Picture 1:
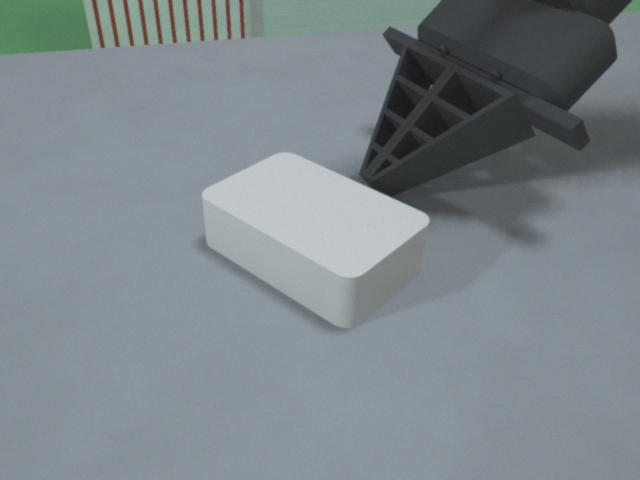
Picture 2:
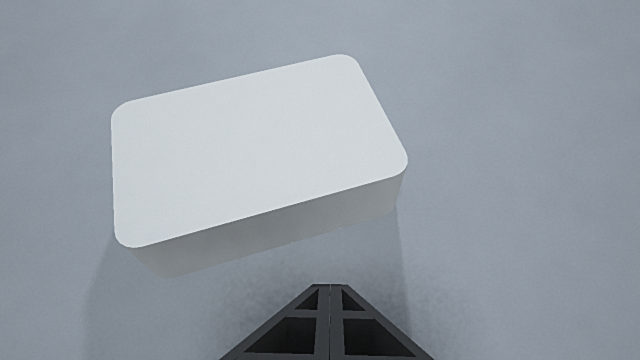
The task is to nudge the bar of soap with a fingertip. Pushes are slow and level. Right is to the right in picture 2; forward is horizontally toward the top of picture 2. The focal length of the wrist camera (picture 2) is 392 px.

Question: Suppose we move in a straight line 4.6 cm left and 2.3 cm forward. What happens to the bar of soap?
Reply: It slides, and turns clockwise by about 20° (seen from above).

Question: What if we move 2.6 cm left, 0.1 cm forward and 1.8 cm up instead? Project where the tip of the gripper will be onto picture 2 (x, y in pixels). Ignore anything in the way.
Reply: [217, 283]

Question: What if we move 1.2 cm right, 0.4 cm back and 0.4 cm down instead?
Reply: [376, 328]

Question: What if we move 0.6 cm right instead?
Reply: [352, 309]

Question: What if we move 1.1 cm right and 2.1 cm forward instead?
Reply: [368, 234]
